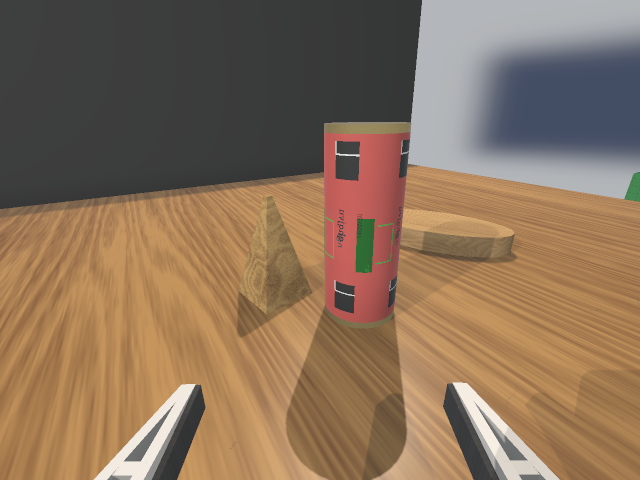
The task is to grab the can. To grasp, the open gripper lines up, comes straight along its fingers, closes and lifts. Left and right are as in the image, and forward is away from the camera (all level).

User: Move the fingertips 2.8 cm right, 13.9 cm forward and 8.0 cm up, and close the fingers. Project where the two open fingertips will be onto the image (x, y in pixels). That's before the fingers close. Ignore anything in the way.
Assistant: (310, 100) and (423, 99)

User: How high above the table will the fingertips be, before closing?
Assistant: 14.7 cm

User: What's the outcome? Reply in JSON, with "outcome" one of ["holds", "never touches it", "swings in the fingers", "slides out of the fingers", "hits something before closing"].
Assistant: {"outcome": "never touches it"}
